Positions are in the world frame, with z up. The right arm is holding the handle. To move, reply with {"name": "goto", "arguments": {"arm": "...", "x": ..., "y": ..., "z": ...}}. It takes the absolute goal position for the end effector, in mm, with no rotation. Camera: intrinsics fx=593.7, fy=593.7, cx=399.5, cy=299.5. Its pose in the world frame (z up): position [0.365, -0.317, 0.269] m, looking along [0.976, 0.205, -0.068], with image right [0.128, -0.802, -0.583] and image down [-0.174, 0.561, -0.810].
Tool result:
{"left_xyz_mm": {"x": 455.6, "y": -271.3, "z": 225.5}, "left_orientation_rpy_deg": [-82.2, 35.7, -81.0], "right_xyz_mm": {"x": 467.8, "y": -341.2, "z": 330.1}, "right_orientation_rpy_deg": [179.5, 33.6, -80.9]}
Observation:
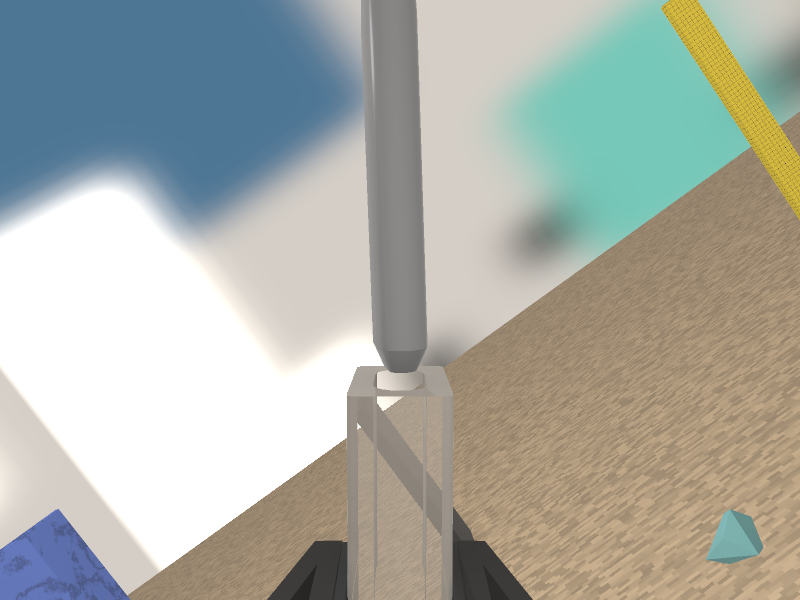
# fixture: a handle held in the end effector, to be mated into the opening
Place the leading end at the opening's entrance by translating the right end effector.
{"name": "goto", "arguments": {"arm": "right", "x": 467.5, "y": -340.1, "z": 328.5}}
